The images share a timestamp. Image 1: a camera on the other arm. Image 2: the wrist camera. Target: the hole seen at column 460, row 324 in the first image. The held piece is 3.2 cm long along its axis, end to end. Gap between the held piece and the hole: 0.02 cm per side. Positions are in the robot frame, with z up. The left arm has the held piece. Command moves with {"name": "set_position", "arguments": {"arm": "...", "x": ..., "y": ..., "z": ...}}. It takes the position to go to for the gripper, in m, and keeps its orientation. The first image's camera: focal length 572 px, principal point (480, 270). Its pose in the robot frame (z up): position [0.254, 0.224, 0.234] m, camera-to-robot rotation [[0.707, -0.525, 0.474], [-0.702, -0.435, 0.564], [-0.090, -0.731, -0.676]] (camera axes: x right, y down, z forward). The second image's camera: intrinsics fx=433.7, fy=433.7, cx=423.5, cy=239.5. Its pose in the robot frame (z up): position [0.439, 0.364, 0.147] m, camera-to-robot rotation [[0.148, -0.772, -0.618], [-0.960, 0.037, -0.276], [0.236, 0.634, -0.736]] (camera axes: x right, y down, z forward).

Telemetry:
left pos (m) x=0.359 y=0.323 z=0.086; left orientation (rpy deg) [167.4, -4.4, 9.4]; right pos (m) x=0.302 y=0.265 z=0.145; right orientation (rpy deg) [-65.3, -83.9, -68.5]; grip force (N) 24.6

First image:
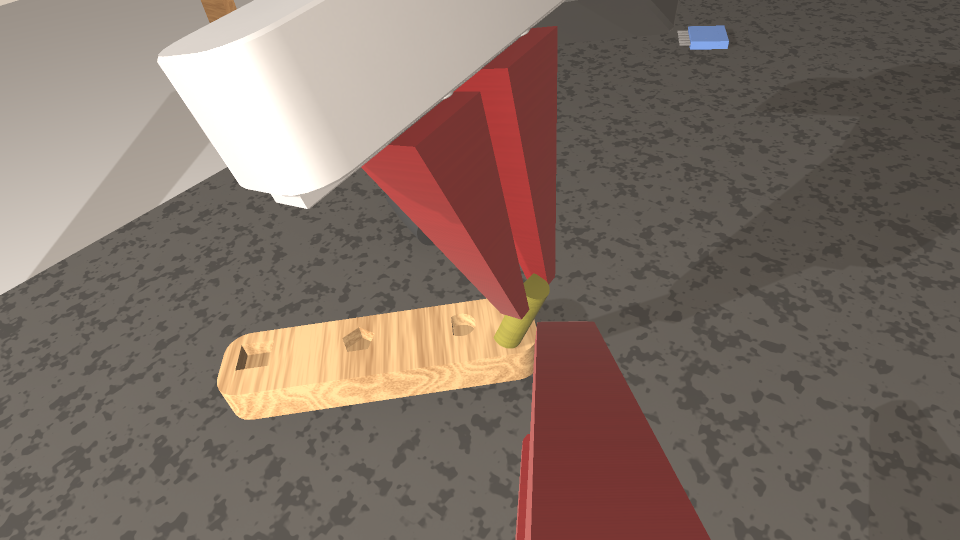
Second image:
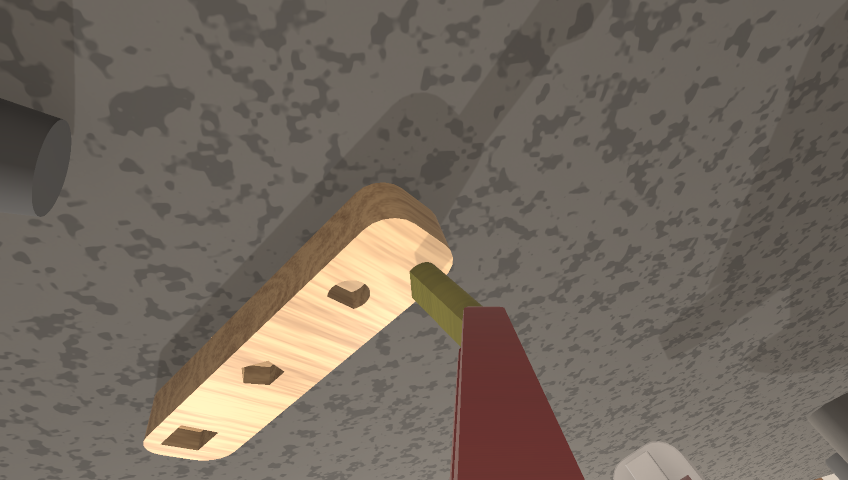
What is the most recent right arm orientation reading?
[-65.3, -83.9, -68.5]
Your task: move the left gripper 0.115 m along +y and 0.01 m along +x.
{"name": "set_position", "arguments": {"arm": "left", "x": 0.369, "y": 0.438, "z": 0.086}}
